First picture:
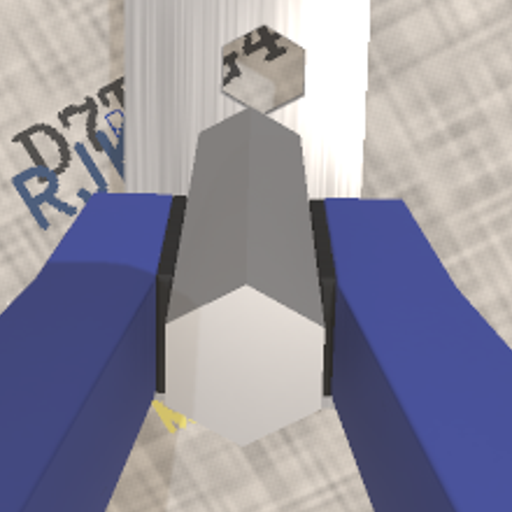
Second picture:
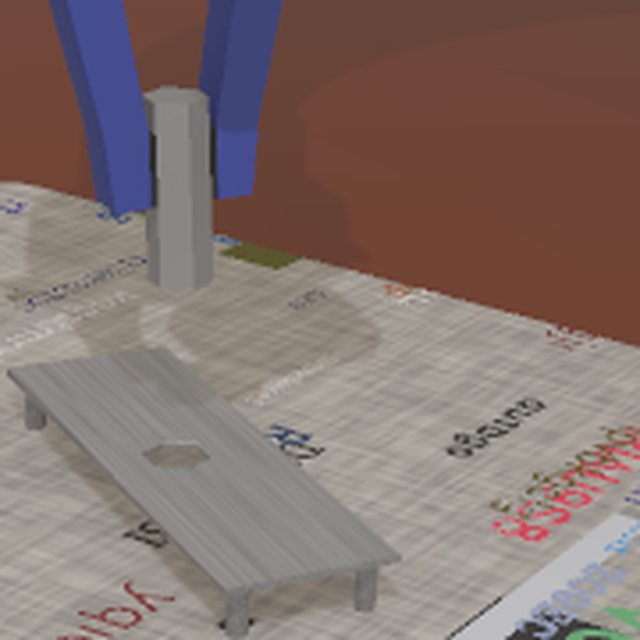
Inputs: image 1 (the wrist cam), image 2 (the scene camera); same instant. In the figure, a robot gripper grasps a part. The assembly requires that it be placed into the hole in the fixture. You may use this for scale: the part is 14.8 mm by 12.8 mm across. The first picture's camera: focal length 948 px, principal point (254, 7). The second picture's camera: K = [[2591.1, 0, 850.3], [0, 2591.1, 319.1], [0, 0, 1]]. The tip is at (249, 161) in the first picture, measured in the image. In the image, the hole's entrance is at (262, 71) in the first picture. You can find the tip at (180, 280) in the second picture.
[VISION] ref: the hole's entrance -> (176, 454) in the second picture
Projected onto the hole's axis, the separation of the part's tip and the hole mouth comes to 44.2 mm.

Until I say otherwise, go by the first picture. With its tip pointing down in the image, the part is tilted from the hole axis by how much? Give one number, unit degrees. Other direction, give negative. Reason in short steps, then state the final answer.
Tip at (249, 161)
30 mm back along its center line: (246, 279)
If it were straight, that would be at (231, 269)
The difference has a component of 10.2 px down in the image
At about 9.69 px/mm, that's 10.2 / 9.69 = 1.1 mm
Its back end leans asin(1.1 / 30) = 2° that way, so its tip points up in the image
=> -2
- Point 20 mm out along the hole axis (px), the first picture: (257, 104)
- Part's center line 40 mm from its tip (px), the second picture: (175, 114)
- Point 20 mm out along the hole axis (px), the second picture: (178, 377)
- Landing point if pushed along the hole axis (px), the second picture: (175, 454)
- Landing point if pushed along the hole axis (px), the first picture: (263, 73)
